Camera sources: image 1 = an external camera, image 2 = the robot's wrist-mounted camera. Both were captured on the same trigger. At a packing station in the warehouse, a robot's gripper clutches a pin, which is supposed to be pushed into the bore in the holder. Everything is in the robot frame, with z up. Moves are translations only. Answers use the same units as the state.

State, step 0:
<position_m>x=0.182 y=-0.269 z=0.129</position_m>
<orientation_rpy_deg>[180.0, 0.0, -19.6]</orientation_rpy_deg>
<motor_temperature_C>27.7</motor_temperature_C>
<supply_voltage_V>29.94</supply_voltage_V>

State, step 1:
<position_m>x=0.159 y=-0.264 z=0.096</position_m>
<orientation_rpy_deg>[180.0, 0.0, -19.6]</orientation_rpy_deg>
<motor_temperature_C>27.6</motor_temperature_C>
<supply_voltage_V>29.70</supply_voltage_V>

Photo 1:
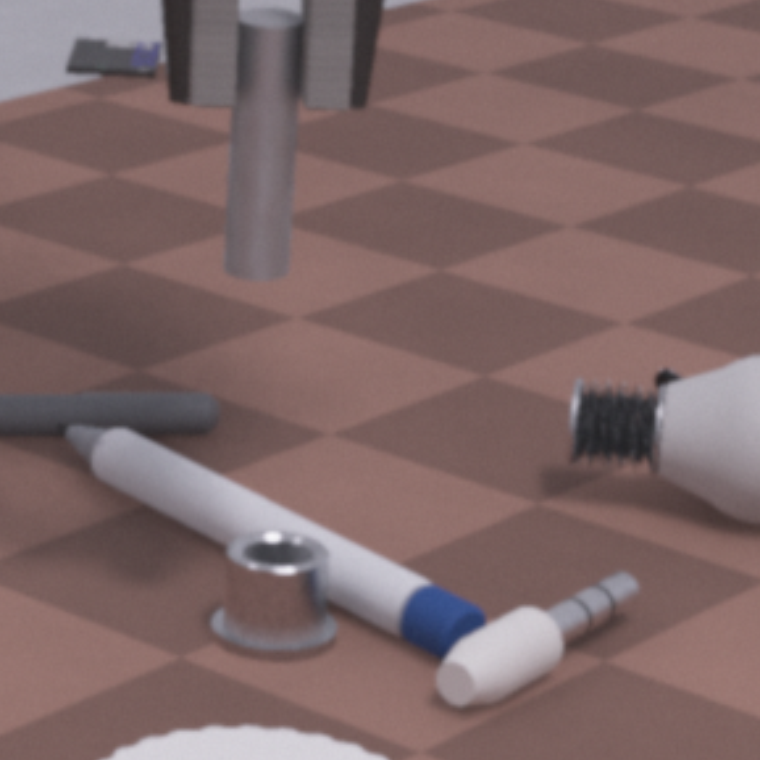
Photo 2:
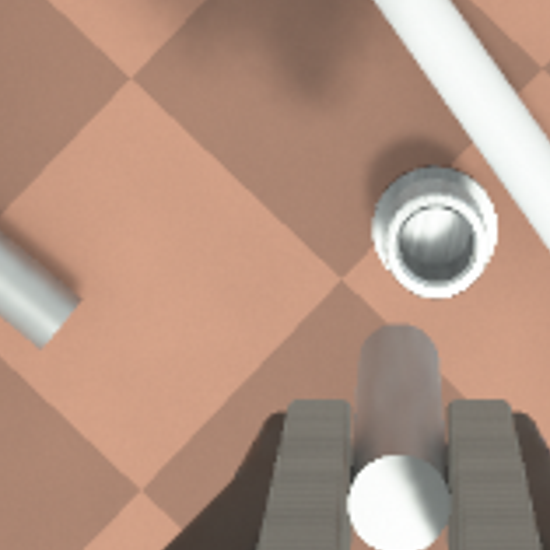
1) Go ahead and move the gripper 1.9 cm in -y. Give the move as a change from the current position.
x=0.000 y=-0.019 z=0.000
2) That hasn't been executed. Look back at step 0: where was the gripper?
x=0.182 y=-0.269 z=0.129
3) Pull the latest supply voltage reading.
29.70 V
